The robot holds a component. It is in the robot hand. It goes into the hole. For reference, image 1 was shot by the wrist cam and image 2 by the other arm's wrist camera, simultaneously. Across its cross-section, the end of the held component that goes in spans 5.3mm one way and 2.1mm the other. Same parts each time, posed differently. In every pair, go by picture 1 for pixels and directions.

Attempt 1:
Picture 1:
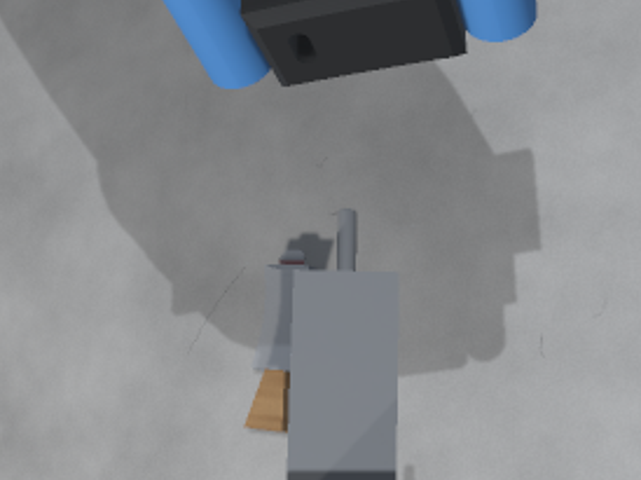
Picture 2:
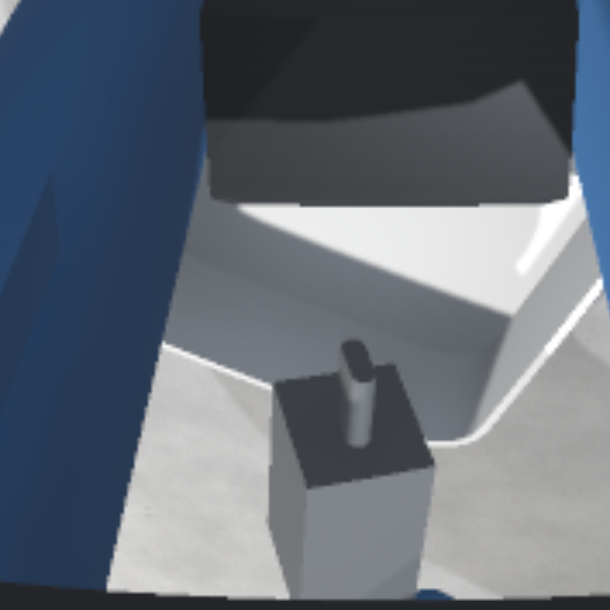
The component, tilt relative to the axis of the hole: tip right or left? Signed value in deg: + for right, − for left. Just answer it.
1
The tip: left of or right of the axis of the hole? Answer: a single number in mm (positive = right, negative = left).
5.2
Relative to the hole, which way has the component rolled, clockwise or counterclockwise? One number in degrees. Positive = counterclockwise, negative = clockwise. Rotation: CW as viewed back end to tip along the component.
-17
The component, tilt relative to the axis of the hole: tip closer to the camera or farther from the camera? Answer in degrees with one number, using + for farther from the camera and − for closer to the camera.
-9
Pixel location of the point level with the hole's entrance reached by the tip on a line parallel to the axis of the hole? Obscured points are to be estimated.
(345, 63)
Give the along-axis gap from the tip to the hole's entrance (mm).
22.6

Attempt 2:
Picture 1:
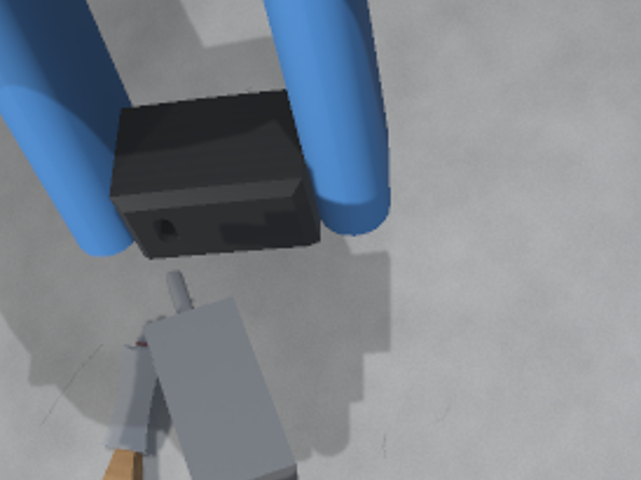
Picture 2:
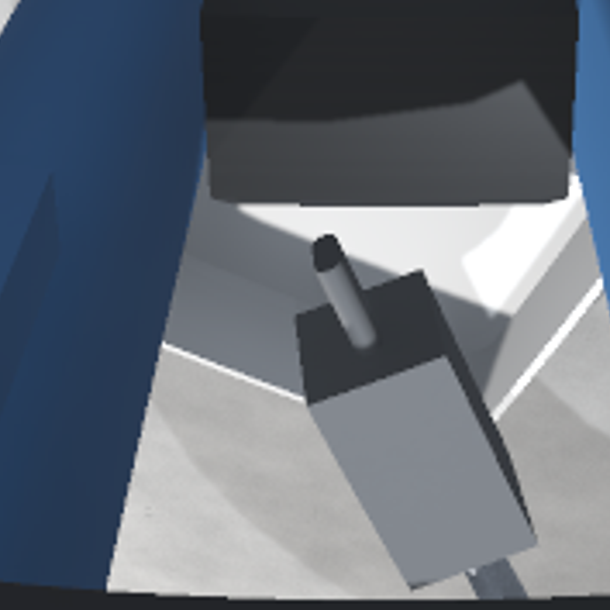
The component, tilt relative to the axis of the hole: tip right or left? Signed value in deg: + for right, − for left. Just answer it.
-19
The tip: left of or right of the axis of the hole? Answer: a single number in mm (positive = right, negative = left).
1.7
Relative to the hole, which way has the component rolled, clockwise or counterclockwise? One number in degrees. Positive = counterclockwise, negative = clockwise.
-8
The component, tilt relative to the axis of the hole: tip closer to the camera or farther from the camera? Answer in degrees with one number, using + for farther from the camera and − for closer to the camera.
8
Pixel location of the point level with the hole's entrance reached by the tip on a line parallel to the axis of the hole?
(179, 228)
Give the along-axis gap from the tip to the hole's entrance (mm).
7.8

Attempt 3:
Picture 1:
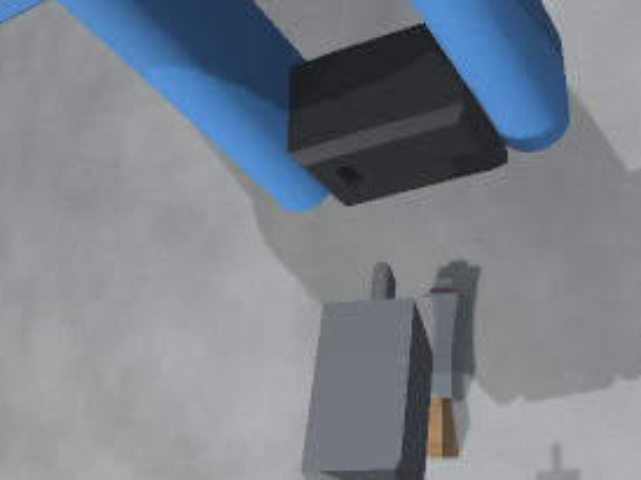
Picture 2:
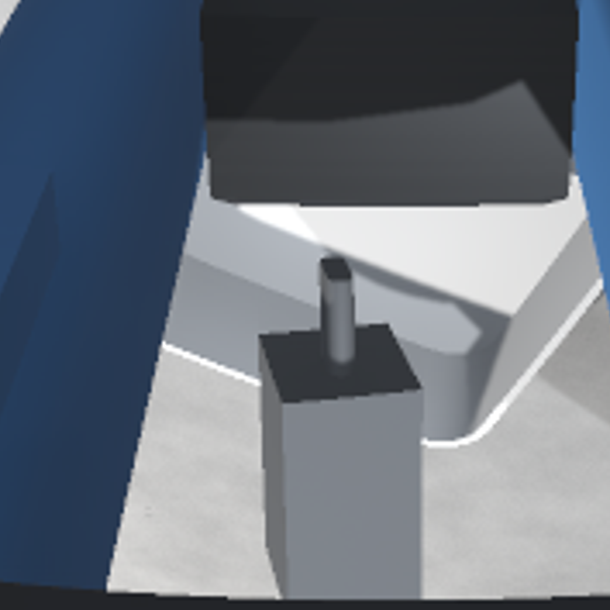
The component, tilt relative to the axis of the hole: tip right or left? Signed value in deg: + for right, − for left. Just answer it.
5
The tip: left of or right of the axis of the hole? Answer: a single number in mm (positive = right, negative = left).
4.2
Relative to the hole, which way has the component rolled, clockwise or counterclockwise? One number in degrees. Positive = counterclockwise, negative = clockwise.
-13
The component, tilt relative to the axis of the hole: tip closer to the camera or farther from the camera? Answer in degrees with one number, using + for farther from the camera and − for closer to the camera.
11
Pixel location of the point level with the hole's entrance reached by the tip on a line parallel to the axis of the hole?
(383, 188)
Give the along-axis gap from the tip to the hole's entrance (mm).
12.9
